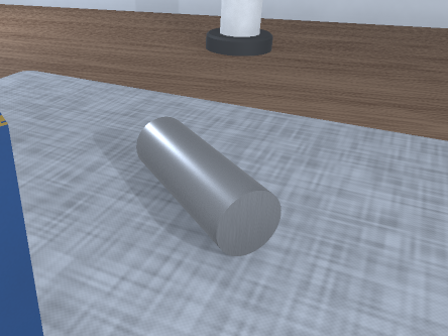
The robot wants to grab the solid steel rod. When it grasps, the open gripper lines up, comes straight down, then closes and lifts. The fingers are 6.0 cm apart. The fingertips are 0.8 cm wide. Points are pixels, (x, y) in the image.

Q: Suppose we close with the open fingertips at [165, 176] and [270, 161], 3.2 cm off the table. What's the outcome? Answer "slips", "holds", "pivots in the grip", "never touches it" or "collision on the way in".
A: slips
